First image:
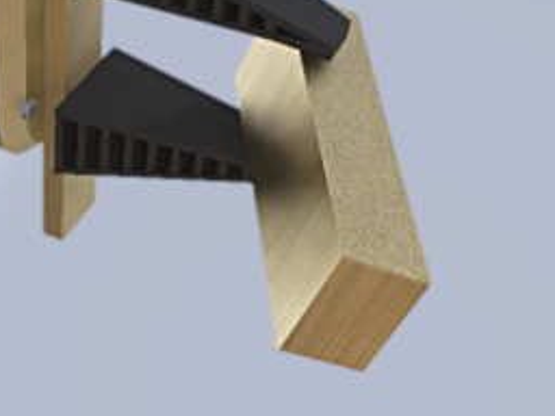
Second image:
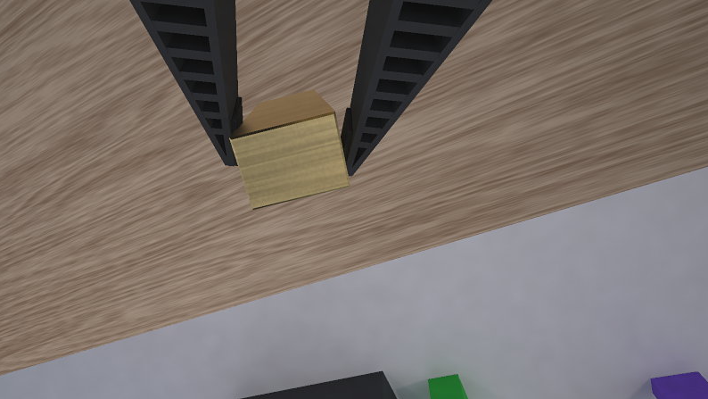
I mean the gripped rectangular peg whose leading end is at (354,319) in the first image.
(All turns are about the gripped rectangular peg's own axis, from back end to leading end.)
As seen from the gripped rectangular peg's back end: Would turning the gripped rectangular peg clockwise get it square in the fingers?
Yes
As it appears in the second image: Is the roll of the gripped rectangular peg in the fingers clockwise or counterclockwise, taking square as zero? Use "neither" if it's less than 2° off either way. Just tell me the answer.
Counterclockwise
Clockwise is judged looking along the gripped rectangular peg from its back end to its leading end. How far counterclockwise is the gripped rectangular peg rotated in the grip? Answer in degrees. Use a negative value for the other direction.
19
